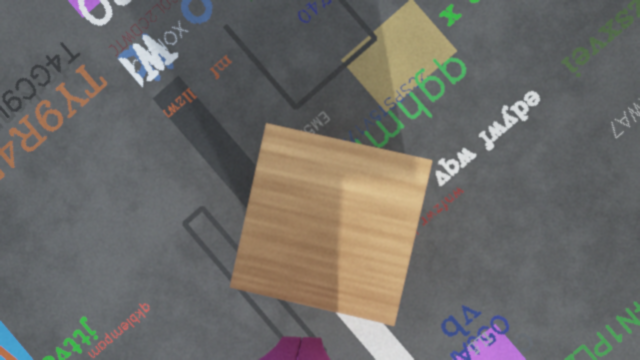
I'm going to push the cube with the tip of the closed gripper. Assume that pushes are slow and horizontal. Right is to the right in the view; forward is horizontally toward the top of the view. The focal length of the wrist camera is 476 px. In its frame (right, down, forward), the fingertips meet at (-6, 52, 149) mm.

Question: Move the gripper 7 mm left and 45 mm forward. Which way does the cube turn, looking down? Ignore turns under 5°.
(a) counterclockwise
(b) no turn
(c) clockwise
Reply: c
